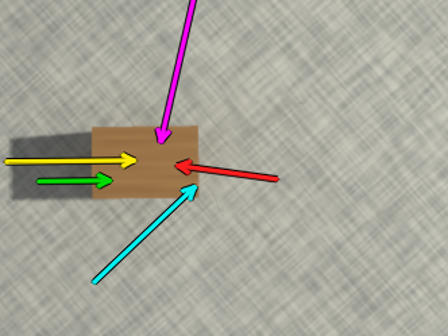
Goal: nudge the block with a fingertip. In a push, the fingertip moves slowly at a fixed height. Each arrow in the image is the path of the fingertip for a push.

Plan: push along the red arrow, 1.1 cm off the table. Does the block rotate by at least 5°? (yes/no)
no

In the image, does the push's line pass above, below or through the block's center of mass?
Through it

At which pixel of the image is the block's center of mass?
(143, 161)

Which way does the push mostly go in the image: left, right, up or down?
left

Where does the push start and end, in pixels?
From (276, 179) to (178, 165)
